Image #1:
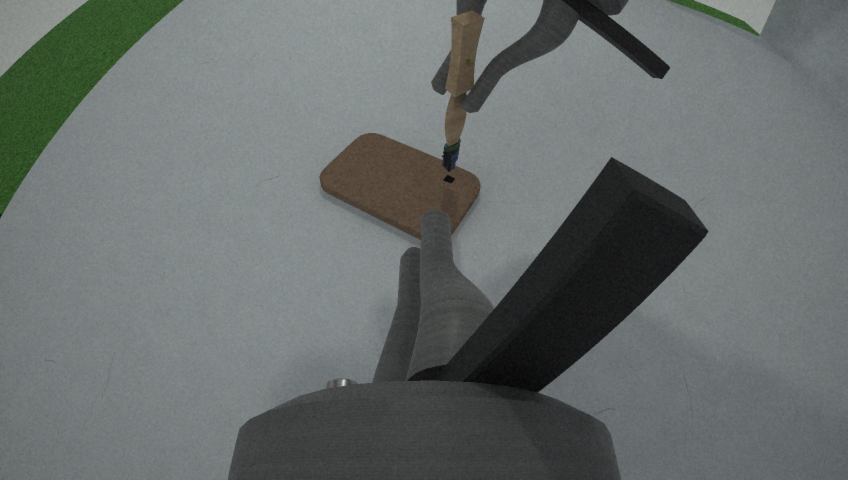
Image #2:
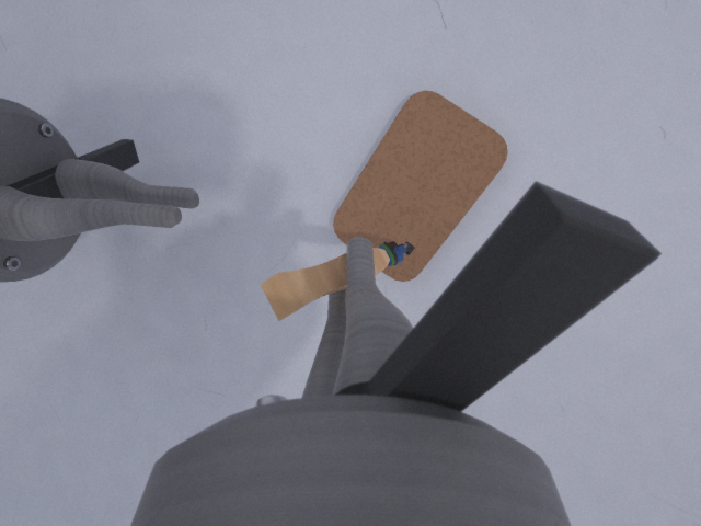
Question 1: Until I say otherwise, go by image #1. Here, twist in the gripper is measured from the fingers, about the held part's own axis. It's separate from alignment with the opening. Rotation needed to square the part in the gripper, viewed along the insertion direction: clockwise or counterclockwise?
Counterclockwise

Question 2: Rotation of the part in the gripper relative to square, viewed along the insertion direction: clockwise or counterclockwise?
Clockwise

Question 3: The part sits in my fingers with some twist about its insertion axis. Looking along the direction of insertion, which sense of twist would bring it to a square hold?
Counterclockwise

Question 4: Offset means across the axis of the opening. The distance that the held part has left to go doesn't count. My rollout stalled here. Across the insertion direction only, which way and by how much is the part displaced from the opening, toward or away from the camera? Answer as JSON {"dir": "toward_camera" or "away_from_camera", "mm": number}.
{"dir": "toward_camera", "mm": 1.5}

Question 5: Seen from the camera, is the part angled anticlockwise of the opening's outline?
No

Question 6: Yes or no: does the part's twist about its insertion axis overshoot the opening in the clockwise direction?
Yes

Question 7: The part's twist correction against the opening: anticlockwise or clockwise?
The twist correction is anticlockwise.

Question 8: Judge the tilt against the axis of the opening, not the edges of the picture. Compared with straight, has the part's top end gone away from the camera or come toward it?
Toward

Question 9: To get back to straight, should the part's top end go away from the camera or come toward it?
Away
